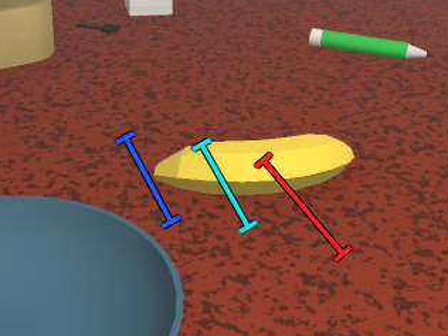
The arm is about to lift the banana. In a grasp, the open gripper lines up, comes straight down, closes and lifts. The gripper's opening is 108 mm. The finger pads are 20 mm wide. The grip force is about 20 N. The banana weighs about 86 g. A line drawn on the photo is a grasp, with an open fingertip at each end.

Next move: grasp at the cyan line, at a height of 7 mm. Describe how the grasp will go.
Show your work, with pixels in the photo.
Open fingertips: (201, 144) and (248, 226)
Way in: clear.
The fingers overlap it by 24 mm from their tips.
Width at the pads: 39 mm
Once gripped, the pads press on it about 5° from head-on.
Weight: about 86 g
Center of mass: (264, 164), 32 mm horizontally from the middle of where it's gripped
The pads can hold that.
Answer: It's held firmly, and lifts cleanly.
